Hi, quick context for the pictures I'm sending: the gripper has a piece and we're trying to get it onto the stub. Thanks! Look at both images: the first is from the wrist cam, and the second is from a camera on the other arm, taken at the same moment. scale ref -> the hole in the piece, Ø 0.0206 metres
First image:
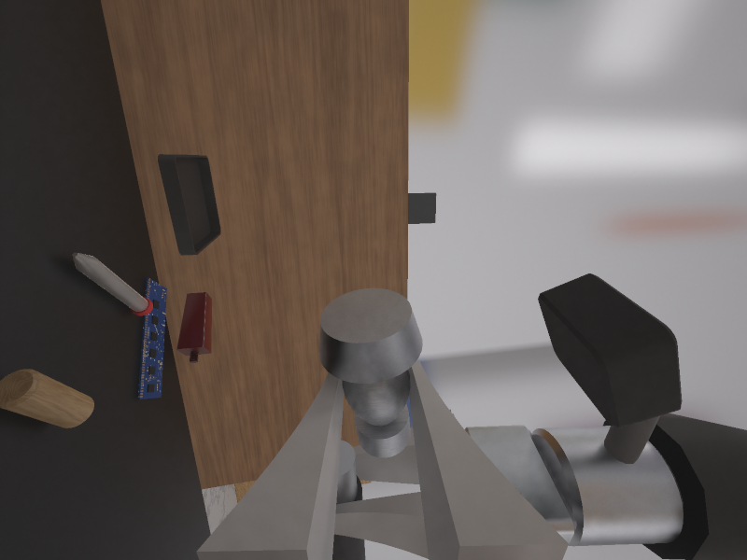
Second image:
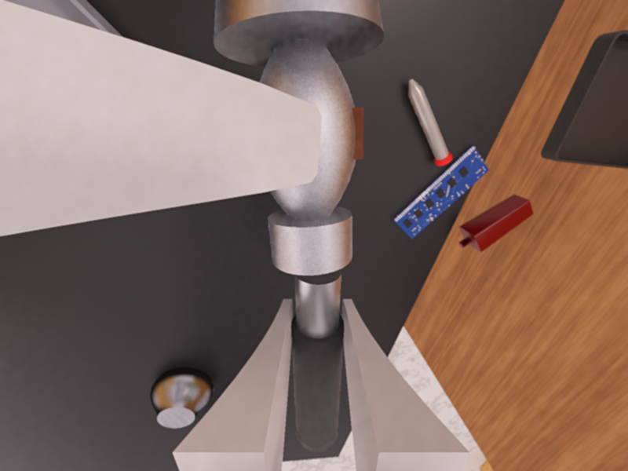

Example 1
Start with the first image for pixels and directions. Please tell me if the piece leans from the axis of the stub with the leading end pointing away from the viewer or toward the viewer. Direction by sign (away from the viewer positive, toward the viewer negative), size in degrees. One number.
3

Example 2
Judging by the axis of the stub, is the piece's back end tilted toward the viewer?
Yes

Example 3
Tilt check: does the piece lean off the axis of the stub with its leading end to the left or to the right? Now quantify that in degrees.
6° right

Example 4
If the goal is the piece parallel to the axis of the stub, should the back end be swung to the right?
Yes

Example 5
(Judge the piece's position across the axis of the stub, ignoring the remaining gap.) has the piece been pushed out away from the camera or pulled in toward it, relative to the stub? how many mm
pulled in toward the camera, 3.8 mm
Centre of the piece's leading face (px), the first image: (384, 432)
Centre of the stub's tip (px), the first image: (335, 457)
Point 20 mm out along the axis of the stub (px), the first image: (332, 430)
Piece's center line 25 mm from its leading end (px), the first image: (378, 395)
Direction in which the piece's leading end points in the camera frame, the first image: [0.11, 0.85, 0.52]
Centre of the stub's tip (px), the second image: (317, 271)
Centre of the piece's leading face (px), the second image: (312, 257)
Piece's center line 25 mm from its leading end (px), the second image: (307, 173)
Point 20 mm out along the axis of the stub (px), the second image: (318, 226)
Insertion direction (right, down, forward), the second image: [0.00, 0.89, 0.45]
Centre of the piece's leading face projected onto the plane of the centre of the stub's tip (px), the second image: (312, 309)
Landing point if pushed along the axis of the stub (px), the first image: (383, 460)

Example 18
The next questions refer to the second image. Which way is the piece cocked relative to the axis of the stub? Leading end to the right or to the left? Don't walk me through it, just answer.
Right

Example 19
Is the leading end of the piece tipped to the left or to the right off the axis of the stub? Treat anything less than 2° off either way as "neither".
Right

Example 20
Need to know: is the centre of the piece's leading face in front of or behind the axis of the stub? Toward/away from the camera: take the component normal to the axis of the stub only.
In front

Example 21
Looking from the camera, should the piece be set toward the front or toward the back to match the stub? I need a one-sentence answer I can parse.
It should be set toward the back.
